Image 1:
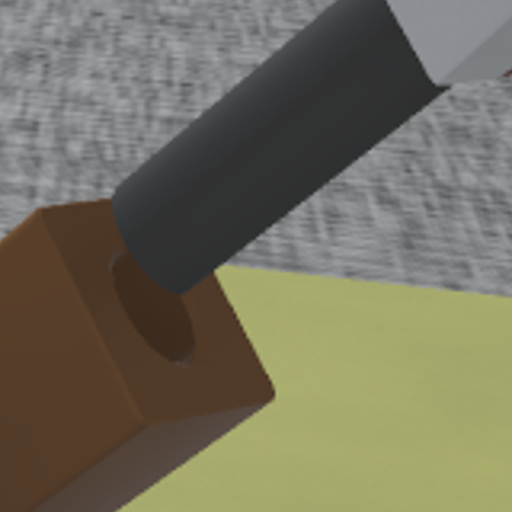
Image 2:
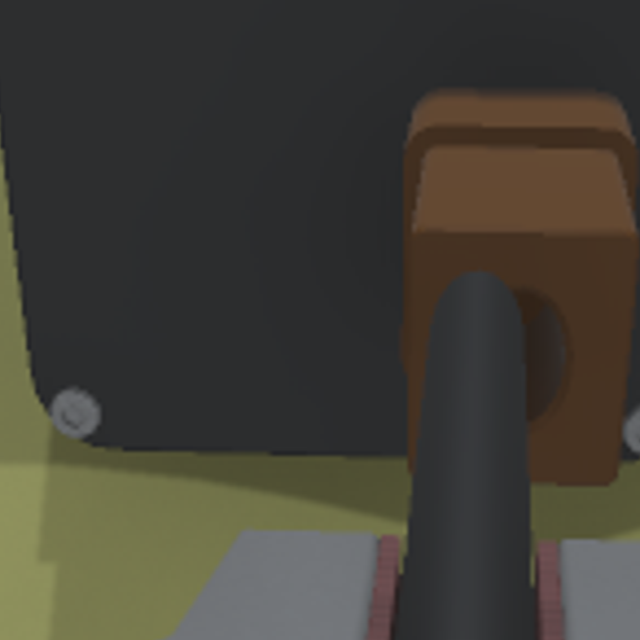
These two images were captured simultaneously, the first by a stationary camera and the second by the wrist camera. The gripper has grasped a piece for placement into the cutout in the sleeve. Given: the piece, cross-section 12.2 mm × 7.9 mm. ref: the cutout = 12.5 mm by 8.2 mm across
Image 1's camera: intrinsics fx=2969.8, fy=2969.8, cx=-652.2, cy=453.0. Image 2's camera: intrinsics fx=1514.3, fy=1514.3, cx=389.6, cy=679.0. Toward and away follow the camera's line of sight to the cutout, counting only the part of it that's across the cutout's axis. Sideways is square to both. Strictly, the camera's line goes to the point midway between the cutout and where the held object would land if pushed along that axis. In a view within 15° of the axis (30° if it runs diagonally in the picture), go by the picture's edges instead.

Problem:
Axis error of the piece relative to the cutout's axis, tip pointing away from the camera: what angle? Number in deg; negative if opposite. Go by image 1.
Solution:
0

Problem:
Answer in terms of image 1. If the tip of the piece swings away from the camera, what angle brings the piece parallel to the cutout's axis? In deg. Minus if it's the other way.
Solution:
0

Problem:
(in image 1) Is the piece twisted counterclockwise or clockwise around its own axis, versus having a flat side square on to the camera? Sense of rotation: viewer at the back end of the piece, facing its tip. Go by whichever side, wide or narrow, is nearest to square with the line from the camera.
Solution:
clockwise

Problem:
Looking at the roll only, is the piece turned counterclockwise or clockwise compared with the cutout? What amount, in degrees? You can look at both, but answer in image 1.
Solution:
0°

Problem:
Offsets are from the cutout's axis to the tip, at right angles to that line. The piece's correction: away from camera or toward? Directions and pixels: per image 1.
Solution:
Away from the camera.

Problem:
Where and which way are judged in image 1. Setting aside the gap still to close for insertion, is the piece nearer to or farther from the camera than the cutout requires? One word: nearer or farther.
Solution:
nearer
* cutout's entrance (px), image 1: [158, 302]
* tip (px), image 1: [153, 237]
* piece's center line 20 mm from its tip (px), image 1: [297, 120]
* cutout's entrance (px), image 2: [518, 363]
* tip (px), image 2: [476, 342]
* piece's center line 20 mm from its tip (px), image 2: [472, 439]
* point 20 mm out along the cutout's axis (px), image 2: [521, 457]
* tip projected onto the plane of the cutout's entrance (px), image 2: [477, 318]
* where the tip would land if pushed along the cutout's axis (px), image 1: [112, 270]

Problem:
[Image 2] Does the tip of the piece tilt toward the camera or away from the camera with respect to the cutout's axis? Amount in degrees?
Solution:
0°
